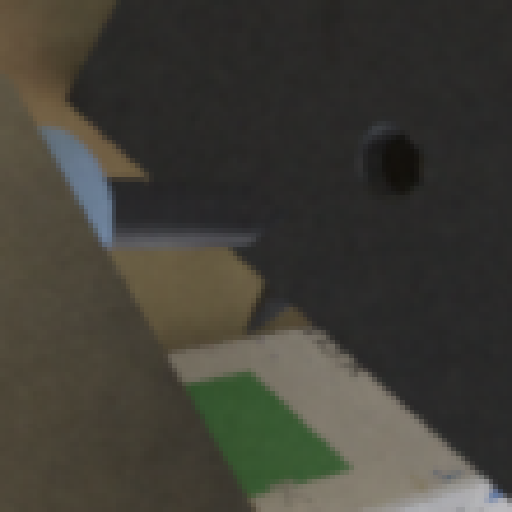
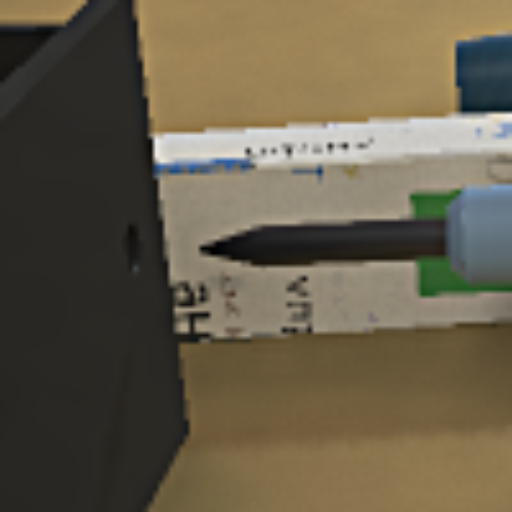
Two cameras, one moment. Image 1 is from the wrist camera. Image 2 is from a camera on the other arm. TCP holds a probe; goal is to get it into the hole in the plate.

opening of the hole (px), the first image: x=389, y=163
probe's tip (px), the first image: x=283, y=213
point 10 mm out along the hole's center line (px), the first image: x=324, y=157
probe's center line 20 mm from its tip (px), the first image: x=138, y=213
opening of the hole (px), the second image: x=133, y=248
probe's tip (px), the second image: x=199, y=249
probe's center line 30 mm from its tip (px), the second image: x=457, y=236
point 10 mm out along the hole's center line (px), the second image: x=220, y=245
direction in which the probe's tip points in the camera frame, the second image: [-1.00, 0.04, 0.09]
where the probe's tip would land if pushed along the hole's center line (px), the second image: x=149, y=251
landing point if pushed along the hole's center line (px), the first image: x=321, y=215

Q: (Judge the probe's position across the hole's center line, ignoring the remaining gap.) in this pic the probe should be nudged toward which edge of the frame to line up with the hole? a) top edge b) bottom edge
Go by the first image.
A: a

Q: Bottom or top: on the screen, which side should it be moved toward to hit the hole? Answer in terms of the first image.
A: top

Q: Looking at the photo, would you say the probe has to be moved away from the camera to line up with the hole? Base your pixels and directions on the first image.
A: No

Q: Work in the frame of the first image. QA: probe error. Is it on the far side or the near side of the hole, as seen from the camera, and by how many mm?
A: Far side, 6.0 mm
